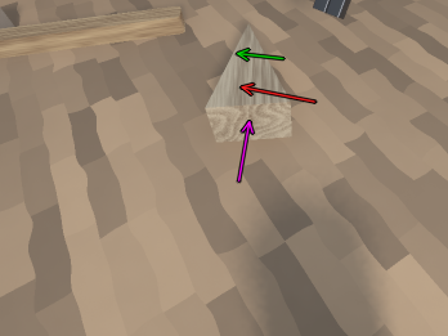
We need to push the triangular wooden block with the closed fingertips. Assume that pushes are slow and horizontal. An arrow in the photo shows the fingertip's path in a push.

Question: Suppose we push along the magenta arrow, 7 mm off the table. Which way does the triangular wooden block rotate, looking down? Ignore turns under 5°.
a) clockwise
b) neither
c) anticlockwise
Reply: b
